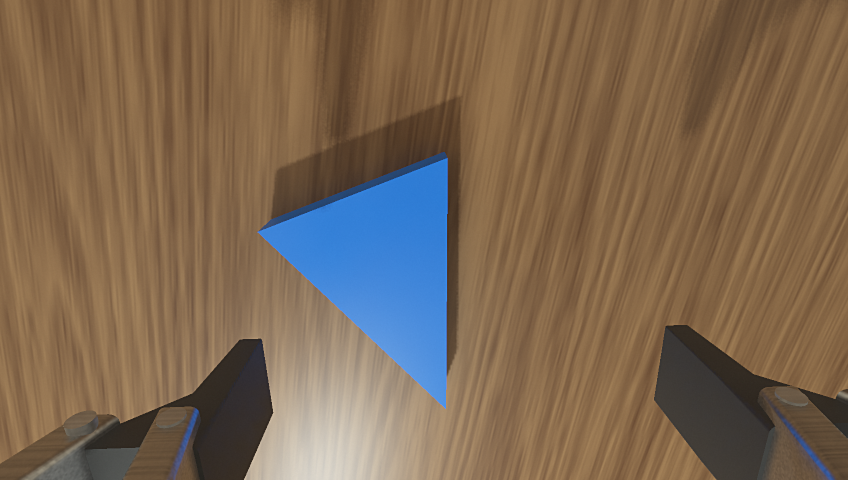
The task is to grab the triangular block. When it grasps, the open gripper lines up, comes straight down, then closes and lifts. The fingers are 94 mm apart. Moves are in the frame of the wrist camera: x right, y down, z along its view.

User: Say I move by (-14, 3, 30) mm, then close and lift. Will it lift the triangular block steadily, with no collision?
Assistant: No.
